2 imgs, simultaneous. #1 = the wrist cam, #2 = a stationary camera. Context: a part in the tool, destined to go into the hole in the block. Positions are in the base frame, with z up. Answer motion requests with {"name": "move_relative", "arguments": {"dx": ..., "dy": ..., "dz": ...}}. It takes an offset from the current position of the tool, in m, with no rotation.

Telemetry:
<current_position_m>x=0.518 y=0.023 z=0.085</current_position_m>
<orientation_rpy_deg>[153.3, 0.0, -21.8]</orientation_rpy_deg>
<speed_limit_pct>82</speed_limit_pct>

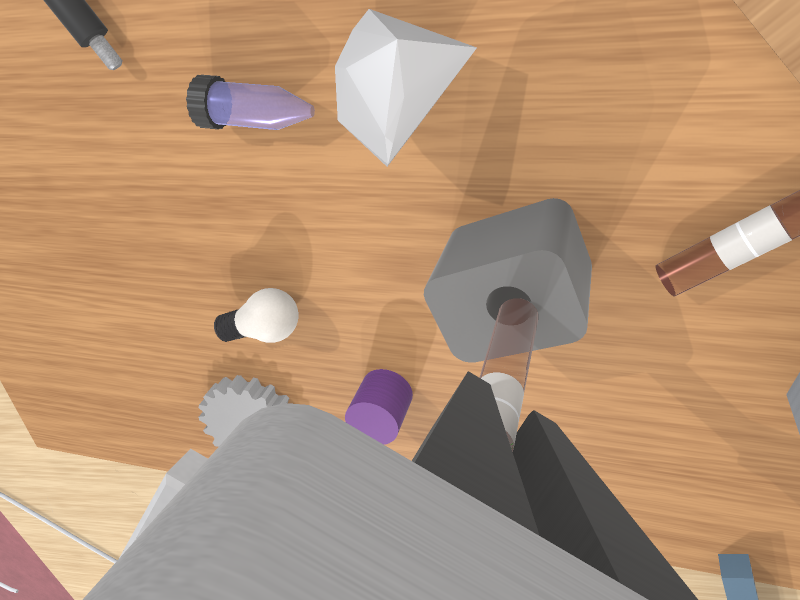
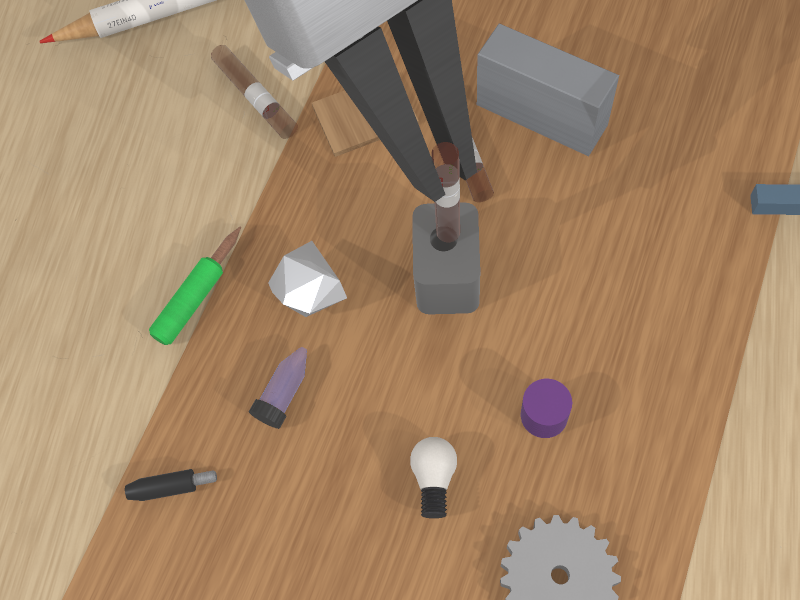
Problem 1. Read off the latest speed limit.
82%
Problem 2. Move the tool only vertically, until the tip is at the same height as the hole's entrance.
{"name": "move_relative", "arguments": {"dx": 0.000, "dy": 0.000, "dz": -0.001}}
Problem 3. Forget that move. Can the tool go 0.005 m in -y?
{"name": "move_relative", "arguments": {"dx": 0.000, "dy": -0.005, "dz": 0.000}}
